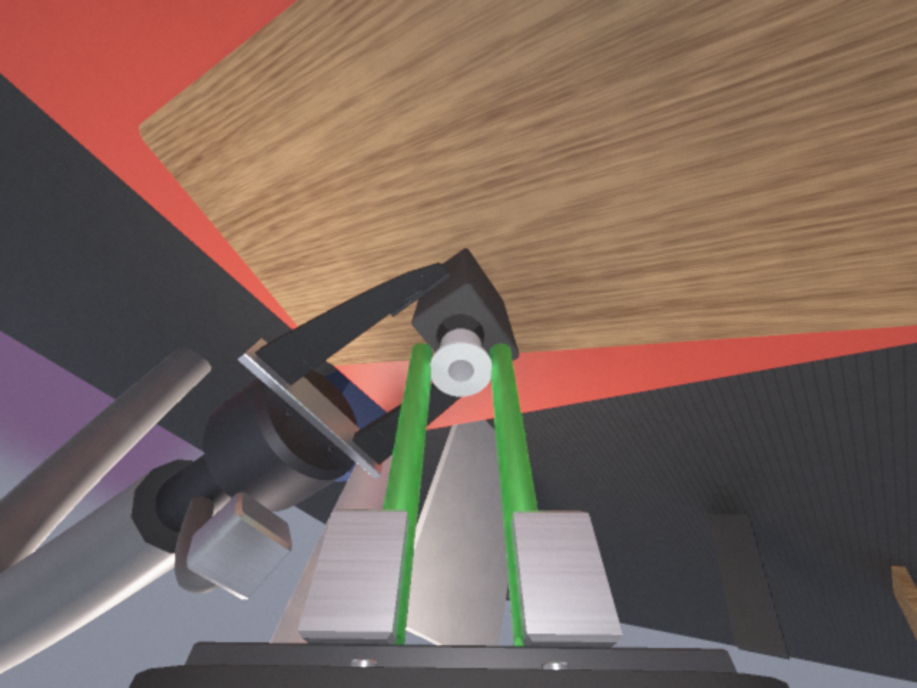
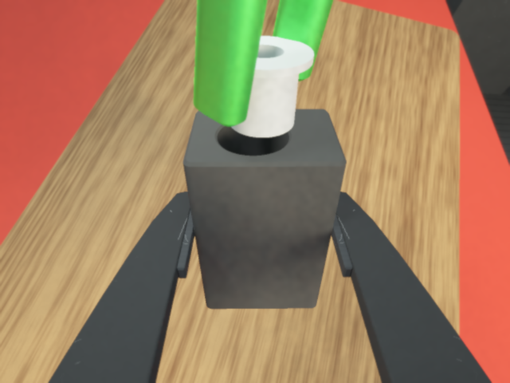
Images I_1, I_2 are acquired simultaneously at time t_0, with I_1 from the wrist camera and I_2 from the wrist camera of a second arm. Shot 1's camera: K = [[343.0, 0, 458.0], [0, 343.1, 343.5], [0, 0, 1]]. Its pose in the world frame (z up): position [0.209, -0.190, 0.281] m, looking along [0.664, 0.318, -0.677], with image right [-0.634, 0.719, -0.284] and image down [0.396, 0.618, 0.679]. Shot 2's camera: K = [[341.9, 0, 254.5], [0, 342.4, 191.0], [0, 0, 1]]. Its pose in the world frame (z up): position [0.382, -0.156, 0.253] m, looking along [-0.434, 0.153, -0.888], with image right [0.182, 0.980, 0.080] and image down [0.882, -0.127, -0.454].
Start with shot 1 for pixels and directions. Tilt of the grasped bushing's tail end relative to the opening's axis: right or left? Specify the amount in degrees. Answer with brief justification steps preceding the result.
Leading end at [460, 347]
20 mm back along its center line: [461, 370]
If it were straight, that would be at [460, 369]
The difference has a component of 0.3 px right
At about 2.34 px/mm, that's 0.3 / 2.34 = 0.1 mm
Its tail end leans asin(0.1 / 20) = 0° that way
=> 0°

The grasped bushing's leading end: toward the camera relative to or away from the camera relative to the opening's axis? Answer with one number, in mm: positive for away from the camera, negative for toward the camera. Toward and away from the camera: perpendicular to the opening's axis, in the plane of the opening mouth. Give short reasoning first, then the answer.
Shot 1: leading end at [460, 347], opening at [460, 336]
Shot 2: leading end at [261, 120], opening at [253, 134]
Let g be the gap along the axis, d the offset away from shot 1's camera, and s the offset to the right in shot 1
s ≈ 0.1 mm
In shot 1 it looks 5.3 mm out along the axis: 0.45 g + 0.89 d = 5.3
In shot 2 it looks 4.2 mm out along the axis: 0.86 g - 0.29 d + 0.42 s = 4.2
Solving: g = 5.8 mm, d = 3.0 mm
=> +3.0

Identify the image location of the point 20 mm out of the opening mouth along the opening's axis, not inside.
[460, 357]

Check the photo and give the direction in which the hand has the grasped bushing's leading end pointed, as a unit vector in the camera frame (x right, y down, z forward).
[0.00, -0.48, 0.88]

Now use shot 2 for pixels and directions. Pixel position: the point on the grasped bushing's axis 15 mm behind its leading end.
[262, 71]

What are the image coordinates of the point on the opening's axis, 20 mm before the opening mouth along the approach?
[253, 72]

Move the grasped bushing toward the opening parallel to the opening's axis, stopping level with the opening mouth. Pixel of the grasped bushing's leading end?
[261, 136]

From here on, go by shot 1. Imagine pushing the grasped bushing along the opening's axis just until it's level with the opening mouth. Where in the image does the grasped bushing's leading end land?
[460, 341]
